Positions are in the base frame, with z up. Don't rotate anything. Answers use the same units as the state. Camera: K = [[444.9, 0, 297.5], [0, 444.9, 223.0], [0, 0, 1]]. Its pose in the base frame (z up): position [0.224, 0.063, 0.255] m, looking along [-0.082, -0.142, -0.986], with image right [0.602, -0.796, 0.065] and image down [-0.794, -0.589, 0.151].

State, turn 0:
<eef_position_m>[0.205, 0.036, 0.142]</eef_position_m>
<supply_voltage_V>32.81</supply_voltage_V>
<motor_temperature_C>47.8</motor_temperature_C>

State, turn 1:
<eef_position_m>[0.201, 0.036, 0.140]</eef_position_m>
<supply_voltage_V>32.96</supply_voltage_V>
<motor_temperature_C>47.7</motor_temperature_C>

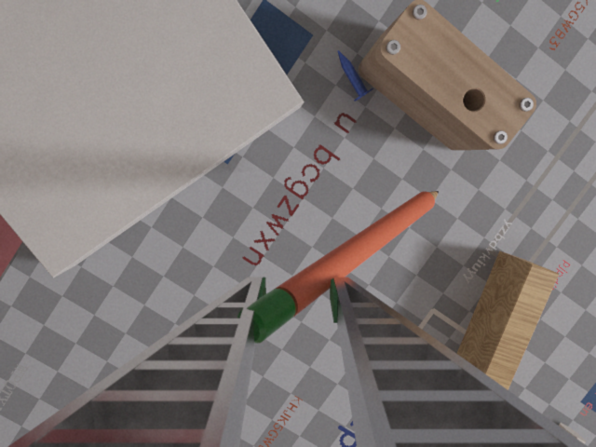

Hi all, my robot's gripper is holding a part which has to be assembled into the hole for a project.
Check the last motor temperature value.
47.7 C
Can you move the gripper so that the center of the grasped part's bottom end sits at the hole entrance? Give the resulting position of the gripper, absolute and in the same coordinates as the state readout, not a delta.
[0.245, 0.046, 0.131]
